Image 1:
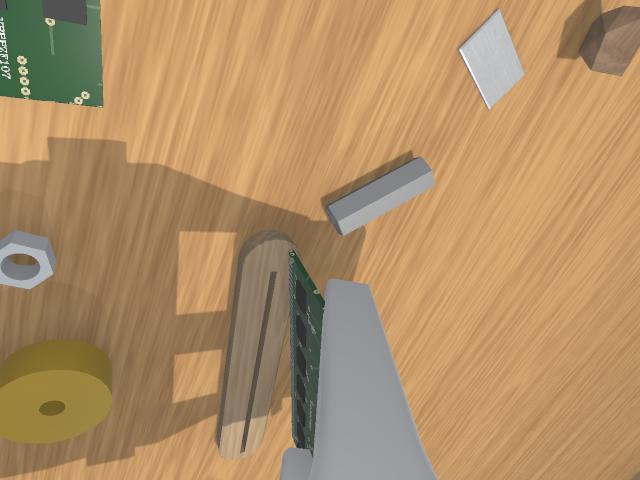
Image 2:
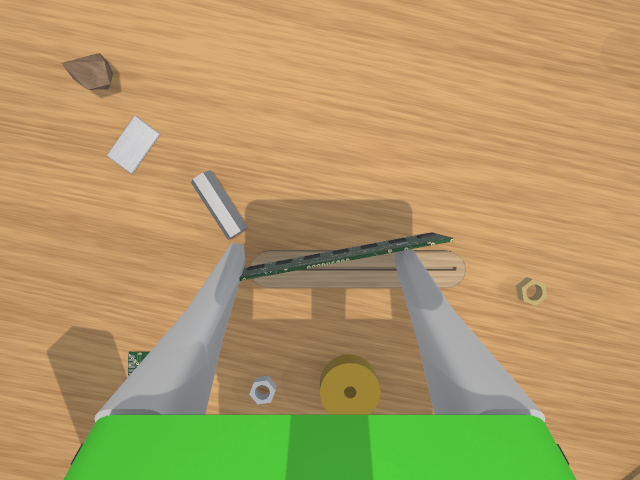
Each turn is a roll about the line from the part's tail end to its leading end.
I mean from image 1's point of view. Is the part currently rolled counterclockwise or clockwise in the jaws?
counterclockwise
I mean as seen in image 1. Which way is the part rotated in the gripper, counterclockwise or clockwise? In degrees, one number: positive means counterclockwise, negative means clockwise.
11
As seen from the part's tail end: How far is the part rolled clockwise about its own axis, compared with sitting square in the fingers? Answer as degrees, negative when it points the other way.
-11
